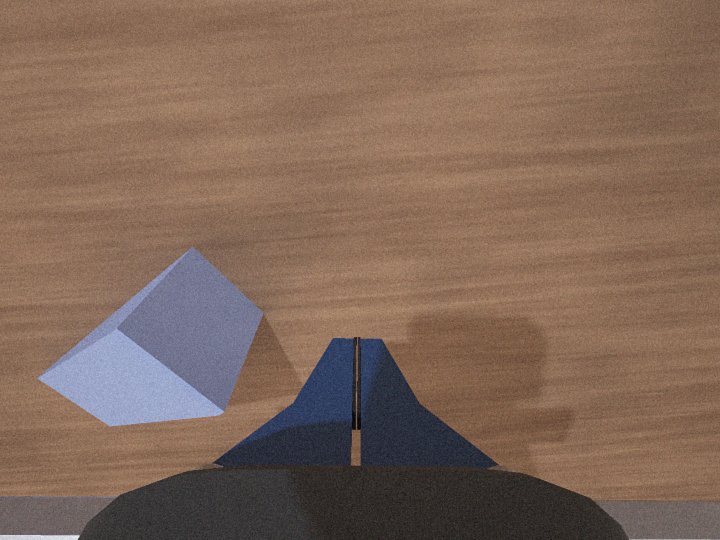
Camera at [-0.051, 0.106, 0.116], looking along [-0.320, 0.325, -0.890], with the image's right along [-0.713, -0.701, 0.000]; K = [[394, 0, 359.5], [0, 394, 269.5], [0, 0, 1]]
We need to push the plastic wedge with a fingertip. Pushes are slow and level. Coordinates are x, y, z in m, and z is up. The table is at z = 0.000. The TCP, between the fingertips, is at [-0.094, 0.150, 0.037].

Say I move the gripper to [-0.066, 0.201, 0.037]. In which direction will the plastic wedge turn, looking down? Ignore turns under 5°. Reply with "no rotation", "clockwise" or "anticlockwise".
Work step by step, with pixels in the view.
The push goes from [357, 345] to [148, 395].
In the view, it goes mostly left.
The center of mass is at [150, 354]. Projected to the push's height, it's at [112, 406].
The push's line passes through the center of mass.
Pushing left, through the center of mass, slides it with almost no turn.
Answer: no rotation

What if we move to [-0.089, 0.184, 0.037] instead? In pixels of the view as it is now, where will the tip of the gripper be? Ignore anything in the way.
[259, 407]

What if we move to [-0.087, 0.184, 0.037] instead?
[251, 403]
